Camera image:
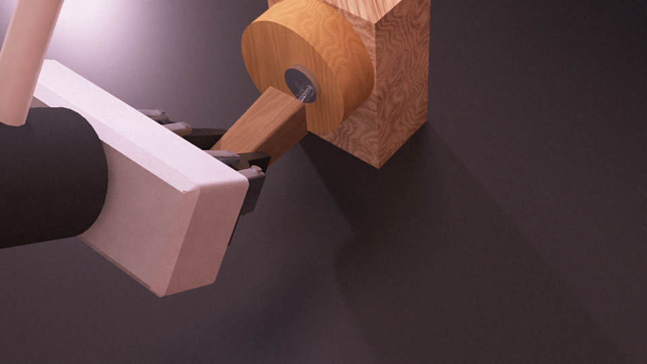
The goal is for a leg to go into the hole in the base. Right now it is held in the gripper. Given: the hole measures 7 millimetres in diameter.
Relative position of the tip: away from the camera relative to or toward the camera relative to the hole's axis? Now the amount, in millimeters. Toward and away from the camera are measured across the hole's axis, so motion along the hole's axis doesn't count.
toward, 4.6 mm

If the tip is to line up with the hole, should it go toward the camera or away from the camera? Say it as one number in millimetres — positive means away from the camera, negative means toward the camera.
4.6

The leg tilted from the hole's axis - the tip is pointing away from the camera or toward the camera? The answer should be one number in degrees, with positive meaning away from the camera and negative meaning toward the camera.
1.7

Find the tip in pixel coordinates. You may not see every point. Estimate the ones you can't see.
[310, 90]

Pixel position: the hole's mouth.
[300, 85]

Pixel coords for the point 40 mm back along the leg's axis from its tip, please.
[258, 138]

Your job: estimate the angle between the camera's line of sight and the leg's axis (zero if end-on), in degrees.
56.5°

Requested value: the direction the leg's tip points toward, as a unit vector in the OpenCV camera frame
[0.60, -0.62, 0.50]

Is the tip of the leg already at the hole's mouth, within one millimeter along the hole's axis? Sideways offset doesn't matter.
yes

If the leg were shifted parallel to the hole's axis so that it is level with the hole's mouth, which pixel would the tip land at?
[310, 89]

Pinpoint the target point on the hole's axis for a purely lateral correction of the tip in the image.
[300, 86]
